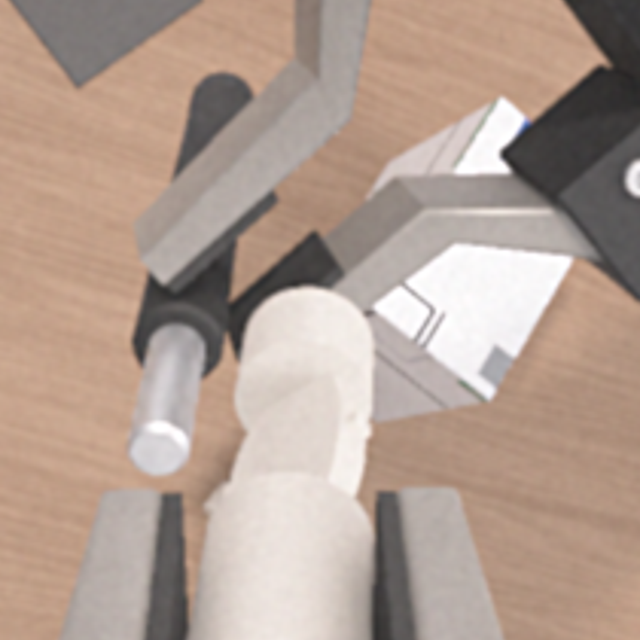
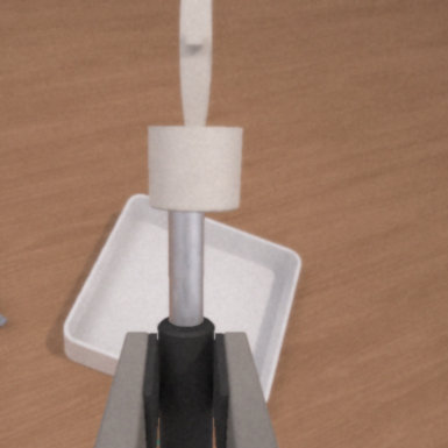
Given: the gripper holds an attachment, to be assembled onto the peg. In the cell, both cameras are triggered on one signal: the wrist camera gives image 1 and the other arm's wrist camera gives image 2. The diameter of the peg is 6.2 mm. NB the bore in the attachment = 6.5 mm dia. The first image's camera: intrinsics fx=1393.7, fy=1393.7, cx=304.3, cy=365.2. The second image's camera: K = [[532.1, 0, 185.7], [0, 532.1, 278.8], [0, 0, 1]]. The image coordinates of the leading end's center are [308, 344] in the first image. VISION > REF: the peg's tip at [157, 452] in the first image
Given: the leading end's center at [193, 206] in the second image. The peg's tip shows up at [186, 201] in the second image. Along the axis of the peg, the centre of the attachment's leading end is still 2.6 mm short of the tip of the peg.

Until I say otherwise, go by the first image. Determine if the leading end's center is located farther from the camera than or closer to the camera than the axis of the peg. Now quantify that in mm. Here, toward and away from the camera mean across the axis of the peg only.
15.2 mm closer
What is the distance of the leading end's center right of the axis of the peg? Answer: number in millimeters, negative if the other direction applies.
13.1
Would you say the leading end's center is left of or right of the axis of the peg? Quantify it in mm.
13.1 mm right
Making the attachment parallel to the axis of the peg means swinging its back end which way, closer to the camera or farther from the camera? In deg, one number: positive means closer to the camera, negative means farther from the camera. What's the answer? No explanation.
0.9
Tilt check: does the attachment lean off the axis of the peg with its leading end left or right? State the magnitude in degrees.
2.2° right
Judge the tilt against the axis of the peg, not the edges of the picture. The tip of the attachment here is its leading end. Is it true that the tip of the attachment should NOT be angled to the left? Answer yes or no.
no
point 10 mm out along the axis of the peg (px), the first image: [146, 512]
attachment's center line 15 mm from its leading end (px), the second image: [196, 84]
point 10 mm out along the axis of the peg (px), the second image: [186, 140]
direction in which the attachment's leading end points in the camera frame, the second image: [-0.02, 0.97, 0.26]
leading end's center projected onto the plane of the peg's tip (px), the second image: [193, 226]
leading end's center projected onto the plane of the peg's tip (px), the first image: [309, 331]
